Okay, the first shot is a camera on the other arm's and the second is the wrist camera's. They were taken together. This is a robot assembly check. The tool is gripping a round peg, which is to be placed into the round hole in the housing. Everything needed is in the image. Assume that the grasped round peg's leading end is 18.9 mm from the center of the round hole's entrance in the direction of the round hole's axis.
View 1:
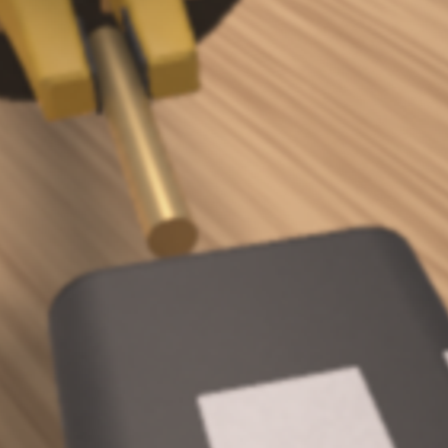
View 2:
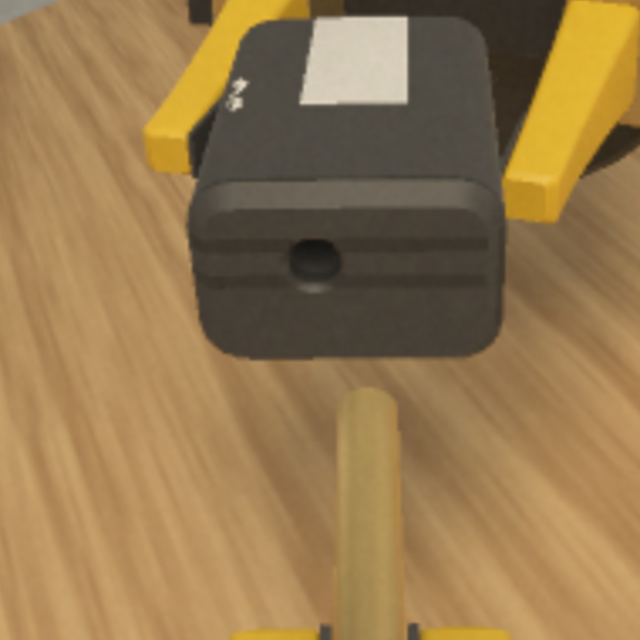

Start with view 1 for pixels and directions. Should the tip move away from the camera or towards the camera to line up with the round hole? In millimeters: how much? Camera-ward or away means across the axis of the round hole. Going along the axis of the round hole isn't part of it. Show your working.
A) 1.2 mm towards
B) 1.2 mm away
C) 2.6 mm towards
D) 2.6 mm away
View 1: tip at (172, 238), round hole at (268, 307)
View 2: tip at (367, 411), round hole at (313, 265)
Let g be the gap along the axis, d the offset away from view 1's camera, and s the offset to the right in view 1
s ≈ -6.9 mm
In view 1 it looks 10.5 mm out along the axis: 0.65 g - 0.76 d - 0.04 s = 10.5
In view 2 it looks 13.1 mm out along the axis: 0.57 g + 0.82 d - 0.03 s = 13.1
Solving: g = 18.8 mm, d = 2.6 mm
So: C

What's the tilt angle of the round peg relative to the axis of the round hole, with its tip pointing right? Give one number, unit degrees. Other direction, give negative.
+2

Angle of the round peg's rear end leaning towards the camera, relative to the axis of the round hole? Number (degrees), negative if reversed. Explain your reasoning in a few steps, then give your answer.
Tip at (172, 238)
30 mm back along its center line: (124, 99)
If it were straight, that would be at (135, 107)
The difference has a component of 11.2 px towards the camera
At about 6.81 px/mm, that's 11.2 / 6.81 = 1.6 mm
Its rear end leans asin(1.6 / 30) = 3° that way, so its tip points away from the camera
So: +3
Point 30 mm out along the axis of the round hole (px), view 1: (208, 146)
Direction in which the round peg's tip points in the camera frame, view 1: [0.31, 0.62, -0.72]
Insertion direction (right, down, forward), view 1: [0.27, 0.59, -0.76]
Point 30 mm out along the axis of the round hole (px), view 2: (288, 461)
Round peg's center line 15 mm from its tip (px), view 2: (368, 520)
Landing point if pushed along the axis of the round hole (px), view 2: (373, 295)
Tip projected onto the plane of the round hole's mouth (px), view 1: (205, 351)
